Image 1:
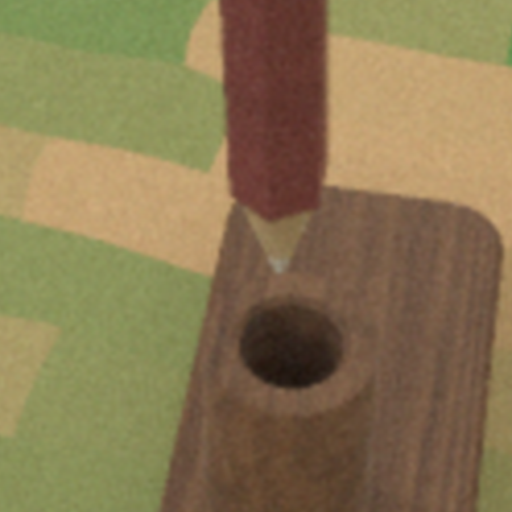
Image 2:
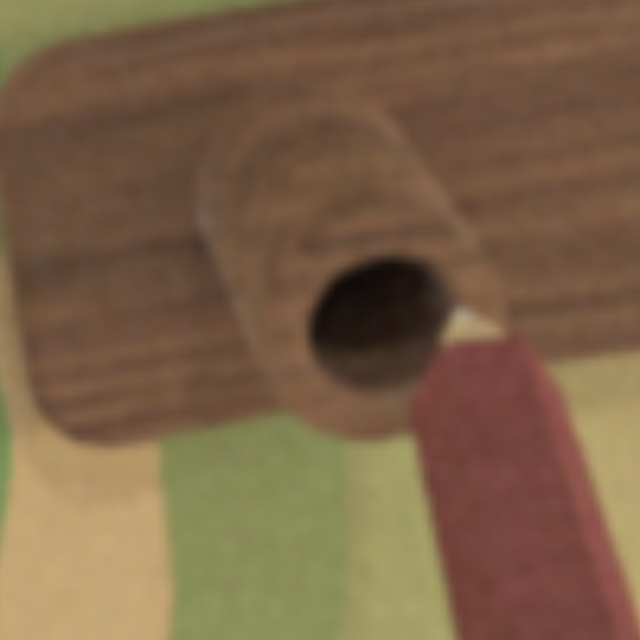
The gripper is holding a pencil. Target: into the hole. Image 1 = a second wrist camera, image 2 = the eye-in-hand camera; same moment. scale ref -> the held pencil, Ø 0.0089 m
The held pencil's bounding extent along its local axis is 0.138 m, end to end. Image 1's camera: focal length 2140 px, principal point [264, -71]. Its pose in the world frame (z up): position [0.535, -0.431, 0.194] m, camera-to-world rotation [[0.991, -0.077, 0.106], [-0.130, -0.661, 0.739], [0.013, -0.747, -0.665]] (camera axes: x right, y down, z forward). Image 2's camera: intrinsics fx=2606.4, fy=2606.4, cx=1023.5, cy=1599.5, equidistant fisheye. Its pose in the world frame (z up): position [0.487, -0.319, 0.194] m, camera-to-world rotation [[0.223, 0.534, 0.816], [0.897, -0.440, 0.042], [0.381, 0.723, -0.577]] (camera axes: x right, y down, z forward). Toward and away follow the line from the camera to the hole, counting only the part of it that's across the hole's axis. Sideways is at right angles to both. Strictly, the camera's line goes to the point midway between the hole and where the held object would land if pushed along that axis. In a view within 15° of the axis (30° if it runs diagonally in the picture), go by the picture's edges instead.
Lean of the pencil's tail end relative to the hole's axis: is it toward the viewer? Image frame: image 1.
yes

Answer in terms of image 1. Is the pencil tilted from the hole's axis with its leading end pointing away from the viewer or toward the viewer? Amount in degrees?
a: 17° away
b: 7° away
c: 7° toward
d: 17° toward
b

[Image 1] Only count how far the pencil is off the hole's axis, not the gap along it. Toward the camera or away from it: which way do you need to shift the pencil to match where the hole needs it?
Toward

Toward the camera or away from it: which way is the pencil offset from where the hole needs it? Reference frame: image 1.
Away

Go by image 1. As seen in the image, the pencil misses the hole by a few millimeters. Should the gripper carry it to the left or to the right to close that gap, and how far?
To the right, 1 mm

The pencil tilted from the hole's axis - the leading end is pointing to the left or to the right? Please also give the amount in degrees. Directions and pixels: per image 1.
right, 1°
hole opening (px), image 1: [292, 341]
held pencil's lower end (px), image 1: [280, 268]
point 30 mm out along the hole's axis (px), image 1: [300, 110]
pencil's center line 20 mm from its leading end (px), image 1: [277, 136]
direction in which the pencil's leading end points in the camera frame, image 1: [0.02, 0.66, 0.75]
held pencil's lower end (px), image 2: [462, 316]
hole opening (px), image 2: [382, 328]
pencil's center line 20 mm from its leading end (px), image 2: [496, 442]
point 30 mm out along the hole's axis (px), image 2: [488, 519]
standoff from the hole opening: 5 mm
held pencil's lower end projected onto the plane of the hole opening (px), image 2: [446, 291]
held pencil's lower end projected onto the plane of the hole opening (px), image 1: [279, 302]
